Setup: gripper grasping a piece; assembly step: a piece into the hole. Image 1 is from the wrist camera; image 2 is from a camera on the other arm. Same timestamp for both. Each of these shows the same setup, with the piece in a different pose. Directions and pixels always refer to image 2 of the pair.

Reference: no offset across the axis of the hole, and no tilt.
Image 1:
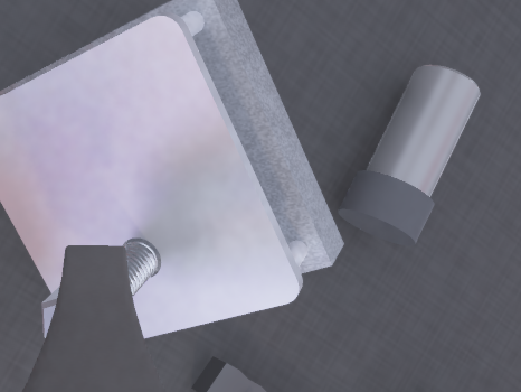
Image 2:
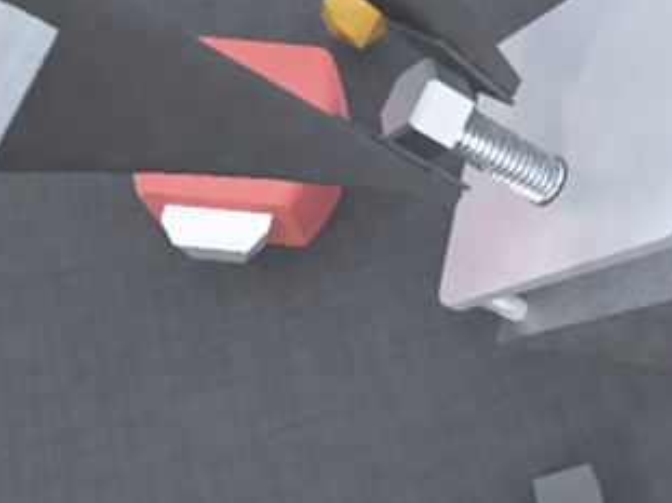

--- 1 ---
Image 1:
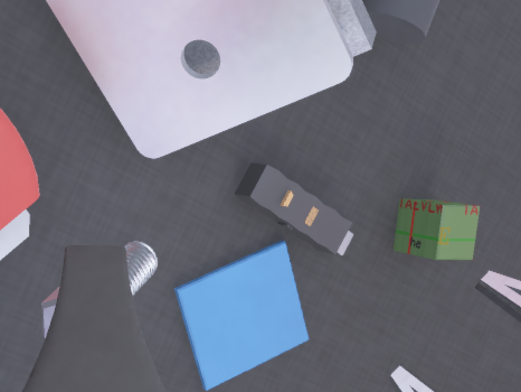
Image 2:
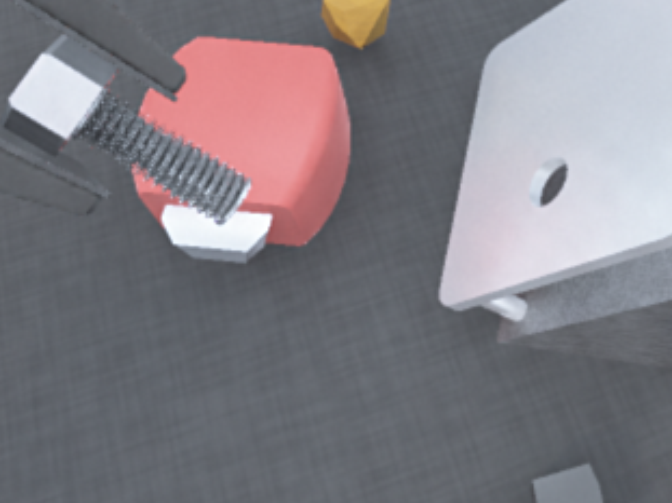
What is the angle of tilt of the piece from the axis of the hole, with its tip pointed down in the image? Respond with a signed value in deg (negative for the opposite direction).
7

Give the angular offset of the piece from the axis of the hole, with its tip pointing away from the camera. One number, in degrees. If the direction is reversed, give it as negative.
-7

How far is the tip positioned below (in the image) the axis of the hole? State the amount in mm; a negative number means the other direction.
29

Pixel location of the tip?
(236, 202)

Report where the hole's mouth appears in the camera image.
(548, 181)

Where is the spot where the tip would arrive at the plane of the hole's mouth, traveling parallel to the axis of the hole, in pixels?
(479, 311)

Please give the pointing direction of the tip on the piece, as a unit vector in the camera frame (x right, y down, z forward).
[0.75, 0.53, 0.39]

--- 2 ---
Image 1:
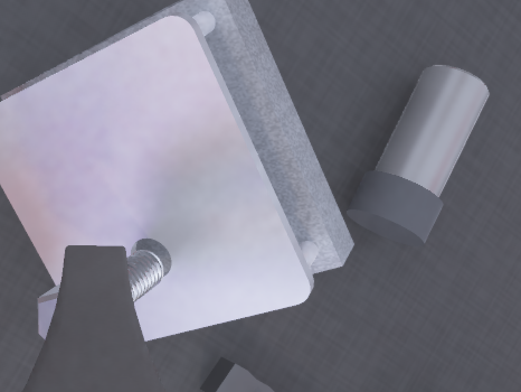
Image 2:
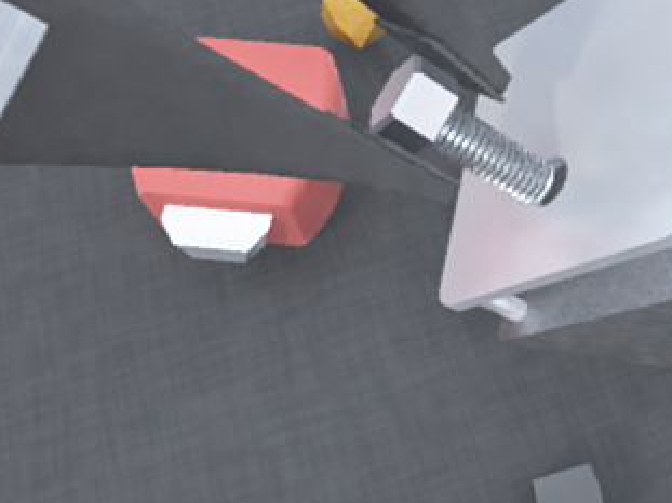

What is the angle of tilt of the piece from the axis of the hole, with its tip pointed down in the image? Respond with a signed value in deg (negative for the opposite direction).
3

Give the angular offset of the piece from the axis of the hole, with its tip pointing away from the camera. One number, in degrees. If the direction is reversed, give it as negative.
-7

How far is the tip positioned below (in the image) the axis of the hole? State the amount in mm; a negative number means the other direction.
2

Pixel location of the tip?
(538, 186)

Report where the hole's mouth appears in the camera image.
(548, 181)

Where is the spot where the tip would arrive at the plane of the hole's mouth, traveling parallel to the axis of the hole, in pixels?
(543, 189)

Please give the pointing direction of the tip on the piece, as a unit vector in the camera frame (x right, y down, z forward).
[0.78, 0.48, 0.41]
